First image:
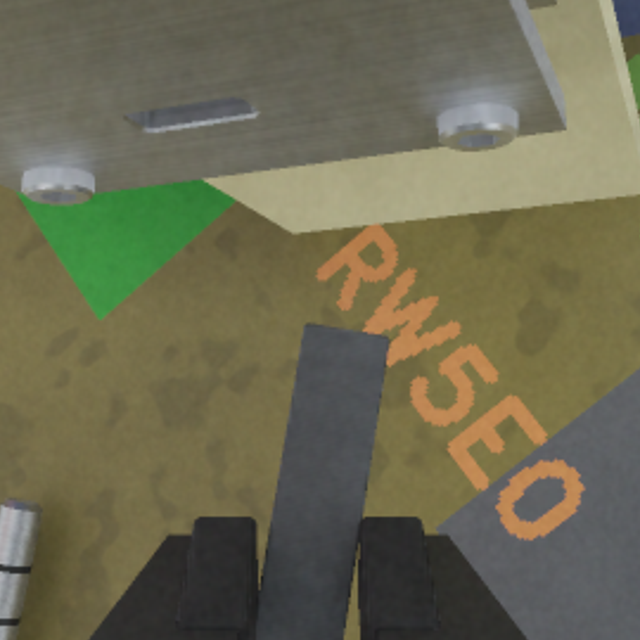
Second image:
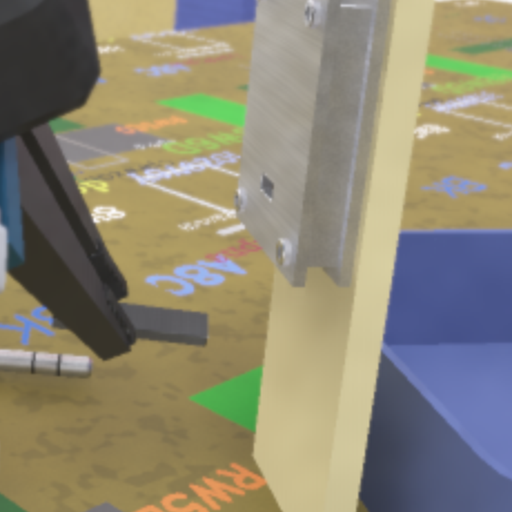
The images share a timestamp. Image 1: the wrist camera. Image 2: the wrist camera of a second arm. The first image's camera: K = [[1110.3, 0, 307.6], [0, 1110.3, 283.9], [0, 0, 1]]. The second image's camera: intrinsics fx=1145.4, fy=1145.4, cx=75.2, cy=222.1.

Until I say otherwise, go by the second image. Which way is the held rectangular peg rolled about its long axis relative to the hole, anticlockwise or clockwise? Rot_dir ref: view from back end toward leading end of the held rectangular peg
clockwise

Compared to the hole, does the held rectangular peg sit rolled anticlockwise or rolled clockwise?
clockwise

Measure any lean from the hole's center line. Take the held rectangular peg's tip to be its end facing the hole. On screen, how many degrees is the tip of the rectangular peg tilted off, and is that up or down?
7°, down

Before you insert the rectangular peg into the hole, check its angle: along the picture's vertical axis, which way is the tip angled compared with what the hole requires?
Down

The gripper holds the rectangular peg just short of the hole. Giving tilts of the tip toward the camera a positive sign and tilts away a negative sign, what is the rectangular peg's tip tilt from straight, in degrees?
+8°

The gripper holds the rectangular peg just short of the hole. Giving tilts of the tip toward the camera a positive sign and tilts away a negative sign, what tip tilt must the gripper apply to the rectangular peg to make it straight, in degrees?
-8°

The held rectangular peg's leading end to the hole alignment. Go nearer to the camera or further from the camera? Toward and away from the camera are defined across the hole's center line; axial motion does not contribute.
nearer

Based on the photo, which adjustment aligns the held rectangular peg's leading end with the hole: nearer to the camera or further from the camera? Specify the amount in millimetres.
nearer, 13.3 mm
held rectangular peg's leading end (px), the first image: [347, 331]
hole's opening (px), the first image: [191, 115]
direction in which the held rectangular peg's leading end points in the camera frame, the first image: [0.17, -0.97, 0.18]
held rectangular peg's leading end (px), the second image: [206, 329]
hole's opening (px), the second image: [266, 186]
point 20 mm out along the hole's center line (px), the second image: [178, 185]
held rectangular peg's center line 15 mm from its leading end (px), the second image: [142, 321]
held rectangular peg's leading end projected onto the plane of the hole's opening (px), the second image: [249, 329]
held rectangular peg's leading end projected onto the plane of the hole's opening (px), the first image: [343, 227]

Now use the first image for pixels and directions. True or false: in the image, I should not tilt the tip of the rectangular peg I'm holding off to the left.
False
